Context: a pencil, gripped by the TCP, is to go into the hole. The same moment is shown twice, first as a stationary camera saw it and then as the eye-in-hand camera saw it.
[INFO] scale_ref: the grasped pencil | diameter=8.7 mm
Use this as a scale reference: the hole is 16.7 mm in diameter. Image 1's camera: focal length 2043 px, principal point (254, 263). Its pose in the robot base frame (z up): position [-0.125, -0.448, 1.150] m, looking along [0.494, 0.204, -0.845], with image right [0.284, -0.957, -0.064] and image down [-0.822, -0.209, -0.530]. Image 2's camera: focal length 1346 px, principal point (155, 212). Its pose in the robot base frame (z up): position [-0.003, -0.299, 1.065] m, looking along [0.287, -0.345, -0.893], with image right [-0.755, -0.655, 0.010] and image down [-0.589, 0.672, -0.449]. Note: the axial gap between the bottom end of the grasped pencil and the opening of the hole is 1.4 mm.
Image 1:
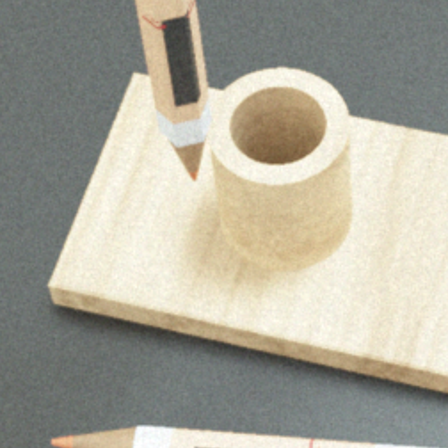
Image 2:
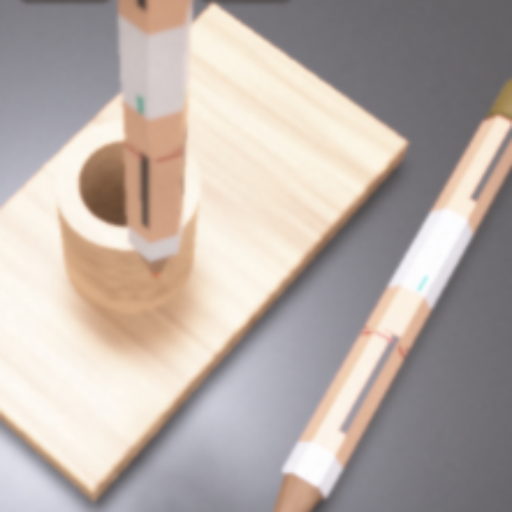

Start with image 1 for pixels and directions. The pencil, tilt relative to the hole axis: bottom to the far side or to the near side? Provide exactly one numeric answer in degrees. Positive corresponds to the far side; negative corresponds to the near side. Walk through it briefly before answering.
If it were straight, the pencil would be seen about 35° from end-on
It's seen about 35° from end-on
Its top leans 35 - 35 = 0°
So: 0
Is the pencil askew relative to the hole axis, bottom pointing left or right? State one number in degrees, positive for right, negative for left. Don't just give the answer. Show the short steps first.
Bottom at (194, 179)
30 mm back along its center line: (176, 67)
If it were straight, that would be at (177, 69)
The difference has a component of 0.6 px left
At about 6.48 px/mm, that's 0.6 / 6.48 = 0.1 mm
Its top leans asin(0.1 / 30) = 0° that way
So: 0
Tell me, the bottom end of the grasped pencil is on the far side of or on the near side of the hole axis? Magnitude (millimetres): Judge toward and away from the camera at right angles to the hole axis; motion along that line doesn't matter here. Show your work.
Image 1: bottom at (194, 179), hole at (278, 125)
Image 2: bottom at (155, 276), hole at (127, 183)
Let g be the gap along the axis, d the offset away from image 1's camera, and s the offset to the right in image 1
s ≈ -15.1 mm
In image 1 it looks -7.6 mm out along the axis: 0.59 g + 0.81 d + 0.03 s = -7.6
In image 2 it looks 4.2 mm across the axis (right is positive): -0.94 d + 0.34 s = 4.2
Solving: g = 1.5 mm, d = -9.9 mm
So: Near side, 9.9 mm
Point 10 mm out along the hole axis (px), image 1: (274, 89)
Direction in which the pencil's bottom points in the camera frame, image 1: [0.07, 0.54, 0.84]
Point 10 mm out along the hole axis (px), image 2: (127, 153)
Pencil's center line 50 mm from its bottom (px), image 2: (155, 113)
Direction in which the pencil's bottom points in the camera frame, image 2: [0.00, 0.45, 0.89]
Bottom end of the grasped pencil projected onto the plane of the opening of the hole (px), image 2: (155, 279)
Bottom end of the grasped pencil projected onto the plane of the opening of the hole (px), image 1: (195, 183)
